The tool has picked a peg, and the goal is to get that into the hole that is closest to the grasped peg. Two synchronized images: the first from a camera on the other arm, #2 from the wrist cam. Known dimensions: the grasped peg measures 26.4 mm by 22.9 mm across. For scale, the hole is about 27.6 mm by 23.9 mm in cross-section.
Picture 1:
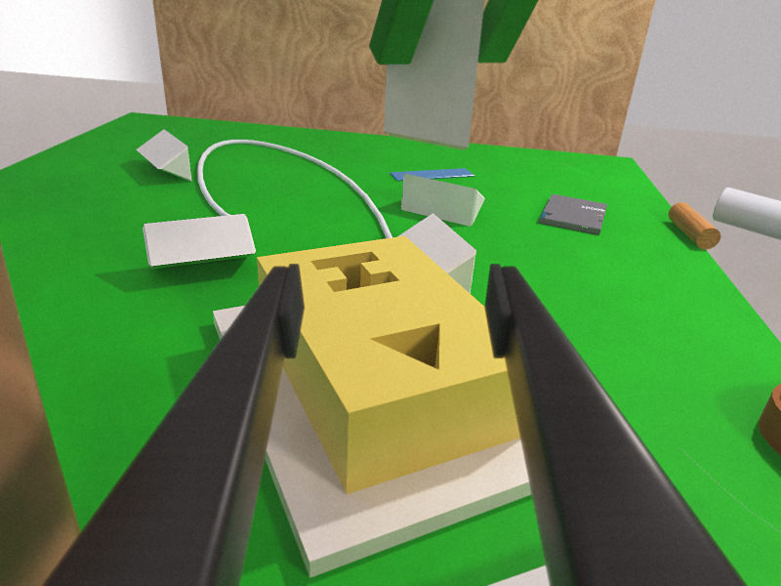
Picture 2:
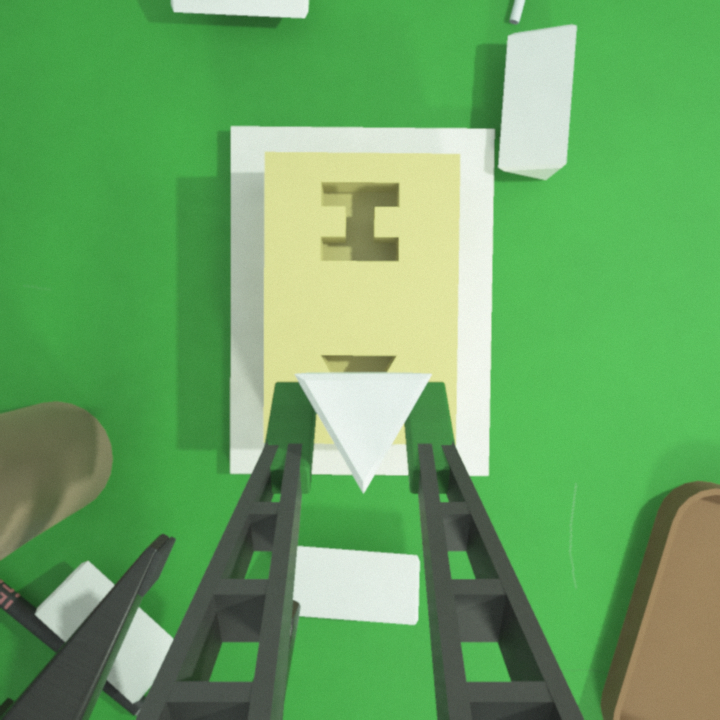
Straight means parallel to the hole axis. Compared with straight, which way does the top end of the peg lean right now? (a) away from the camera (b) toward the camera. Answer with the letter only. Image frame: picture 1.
a
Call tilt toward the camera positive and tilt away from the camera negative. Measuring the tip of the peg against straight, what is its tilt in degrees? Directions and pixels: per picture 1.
+3°
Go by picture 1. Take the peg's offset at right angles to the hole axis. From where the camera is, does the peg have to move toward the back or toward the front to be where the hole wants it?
back
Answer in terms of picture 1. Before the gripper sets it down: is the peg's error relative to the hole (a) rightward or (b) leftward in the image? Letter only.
a
